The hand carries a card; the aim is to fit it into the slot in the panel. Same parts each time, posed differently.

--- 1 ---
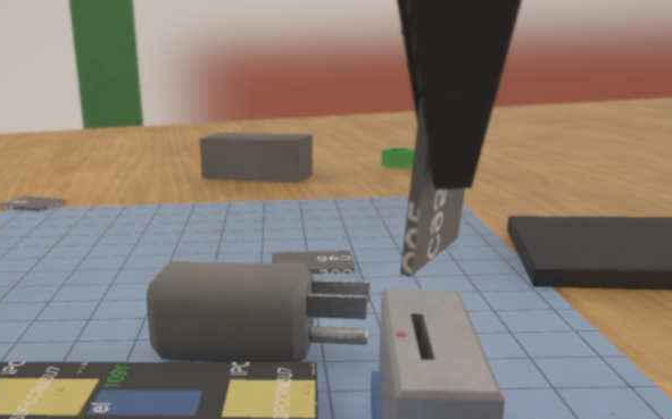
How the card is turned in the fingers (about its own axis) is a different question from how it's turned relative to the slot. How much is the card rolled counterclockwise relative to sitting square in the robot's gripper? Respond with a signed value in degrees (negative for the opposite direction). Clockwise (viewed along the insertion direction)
-26
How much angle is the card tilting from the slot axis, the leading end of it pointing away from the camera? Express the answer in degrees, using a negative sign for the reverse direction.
4
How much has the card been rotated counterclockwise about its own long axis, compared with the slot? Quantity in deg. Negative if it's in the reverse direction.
-26
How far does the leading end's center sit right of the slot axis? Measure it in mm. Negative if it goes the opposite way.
0.7
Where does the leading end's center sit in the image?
[430, 256]
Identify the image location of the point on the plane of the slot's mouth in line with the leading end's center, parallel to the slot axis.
[425, 344]

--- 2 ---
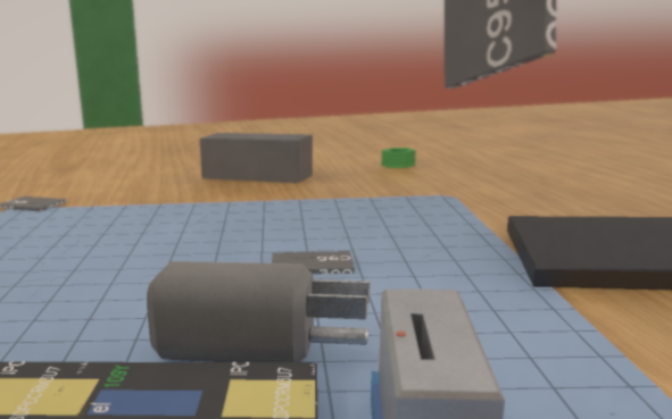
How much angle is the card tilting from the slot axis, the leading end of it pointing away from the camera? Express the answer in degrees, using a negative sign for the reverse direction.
-16
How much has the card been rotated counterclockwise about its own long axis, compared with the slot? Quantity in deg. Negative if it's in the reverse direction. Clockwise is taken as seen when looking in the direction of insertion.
30
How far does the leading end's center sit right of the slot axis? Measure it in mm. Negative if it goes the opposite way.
9.6
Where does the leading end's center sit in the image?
[495, 72]
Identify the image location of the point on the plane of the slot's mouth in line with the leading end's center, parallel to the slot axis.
[471, 350]

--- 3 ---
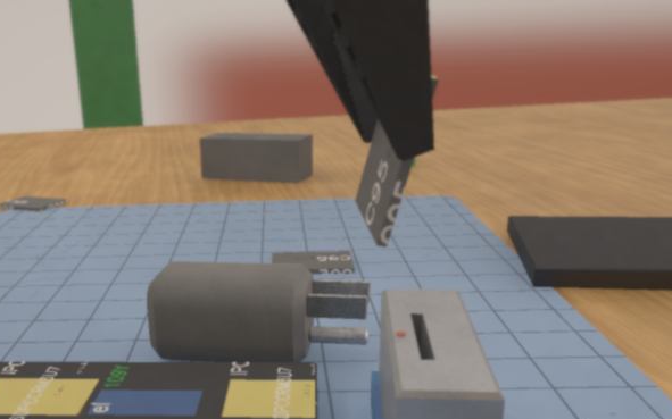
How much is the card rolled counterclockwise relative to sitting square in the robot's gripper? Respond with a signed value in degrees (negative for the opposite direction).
2
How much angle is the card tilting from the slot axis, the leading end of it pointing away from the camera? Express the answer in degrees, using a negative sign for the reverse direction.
5
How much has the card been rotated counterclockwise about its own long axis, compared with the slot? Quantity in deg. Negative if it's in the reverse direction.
10
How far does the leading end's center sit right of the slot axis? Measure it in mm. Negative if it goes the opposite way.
-11.3
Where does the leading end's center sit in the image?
[369, 223]
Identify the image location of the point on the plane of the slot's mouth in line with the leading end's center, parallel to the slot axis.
[367, 315]

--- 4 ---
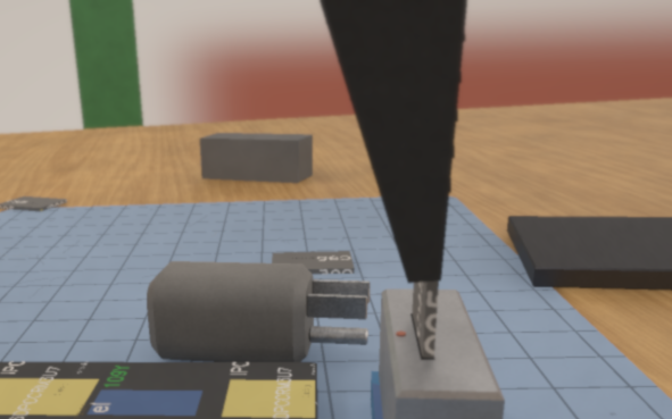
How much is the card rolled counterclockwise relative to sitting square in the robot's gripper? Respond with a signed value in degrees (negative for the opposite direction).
8
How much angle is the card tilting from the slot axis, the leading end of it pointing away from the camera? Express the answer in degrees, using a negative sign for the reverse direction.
0
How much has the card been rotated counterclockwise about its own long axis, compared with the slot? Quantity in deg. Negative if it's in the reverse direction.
0
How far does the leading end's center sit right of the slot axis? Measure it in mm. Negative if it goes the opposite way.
0.1
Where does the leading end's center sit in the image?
[422, 334]
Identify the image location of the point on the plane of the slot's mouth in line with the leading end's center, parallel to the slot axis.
[422, 335]

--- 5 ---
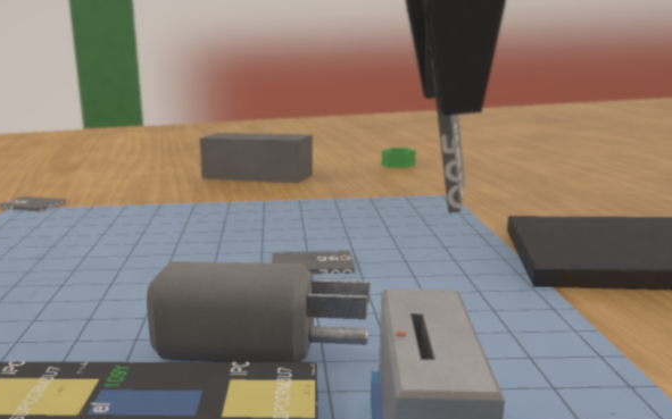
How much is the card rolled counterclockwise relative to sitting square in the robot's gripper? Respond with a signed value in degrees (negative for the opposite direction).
-10
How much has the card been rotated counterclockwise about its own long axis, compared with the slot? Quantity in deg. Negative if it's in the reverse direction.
-10
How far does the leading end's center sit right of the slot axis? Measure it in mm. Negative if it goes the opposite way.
4.9
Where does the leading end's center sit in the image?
[457, 196]
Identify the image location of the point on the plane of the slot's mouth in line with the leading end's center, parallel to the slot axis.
[447, 338]

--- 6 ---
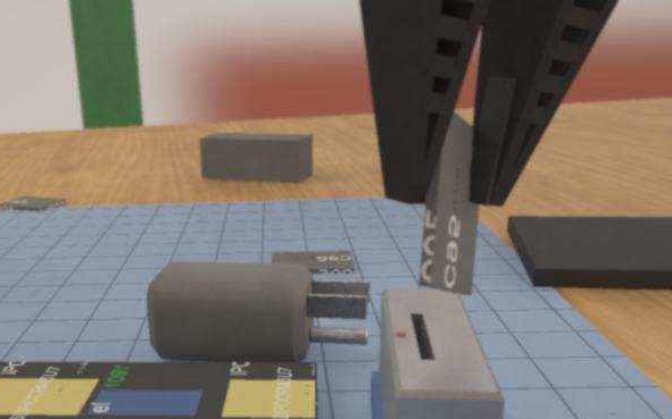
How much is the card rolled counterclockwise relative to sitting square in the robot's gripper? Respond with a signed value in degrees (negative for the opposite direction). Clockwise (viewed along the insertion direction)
23
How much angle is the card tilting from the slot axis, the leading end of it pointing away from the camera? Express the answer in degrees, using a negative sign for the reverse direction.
-22
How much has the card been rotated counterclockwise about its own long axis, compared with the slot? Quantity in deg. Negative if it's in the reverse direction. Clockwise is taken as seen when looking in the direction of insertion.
-27
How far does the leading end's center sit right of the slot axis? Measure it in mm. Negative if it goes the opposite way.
4.2
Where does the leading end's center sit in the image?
[446, 290]
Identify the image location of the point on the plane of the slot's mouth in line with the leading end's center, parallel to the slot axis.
[443, 344]

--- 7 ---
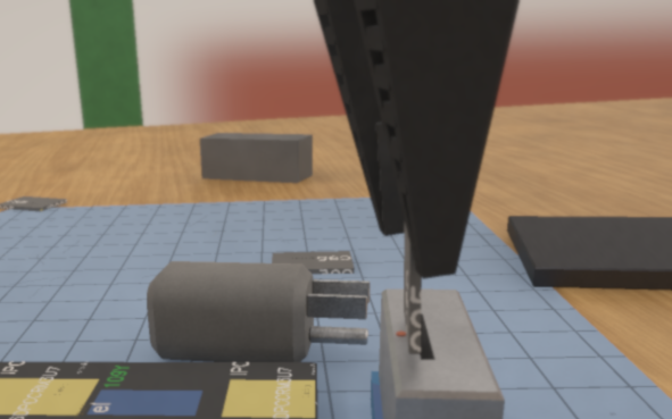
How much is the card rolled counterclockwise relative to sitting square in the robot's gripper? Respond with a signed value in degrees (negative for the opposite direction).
-12
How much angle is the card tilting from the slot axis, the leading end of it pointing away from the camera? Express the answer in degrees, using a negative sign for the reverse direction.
0
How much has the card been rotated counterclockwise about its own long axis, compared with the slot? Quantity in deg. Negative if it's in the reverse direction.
-2
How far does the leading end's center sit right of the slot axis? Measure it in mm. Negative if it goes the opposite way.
-2.1
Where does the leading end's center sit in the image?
[411, 330]
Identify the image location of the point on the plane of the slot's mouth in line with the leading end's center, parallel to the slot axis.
[411, 337]

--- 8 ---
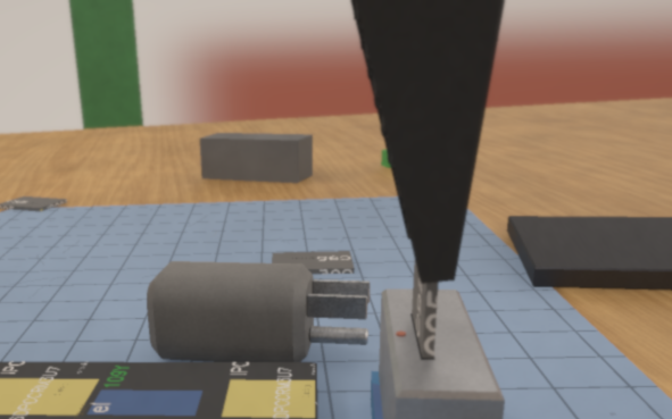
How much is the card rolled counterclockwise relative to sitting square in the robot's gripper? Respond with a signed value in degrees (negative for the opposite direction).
0
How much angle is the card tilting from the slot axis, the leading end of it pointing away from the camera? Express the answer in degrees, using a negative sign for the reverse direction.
0
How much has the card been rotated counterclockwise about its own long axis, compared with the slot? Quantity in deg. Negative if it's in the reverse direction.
0
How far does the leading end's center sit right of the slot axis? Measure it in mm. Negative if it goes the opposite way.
0.0
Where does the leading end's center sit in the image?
[421, 334]
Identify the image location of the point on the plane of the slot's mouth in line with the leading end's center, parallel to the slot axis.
[421, 335]
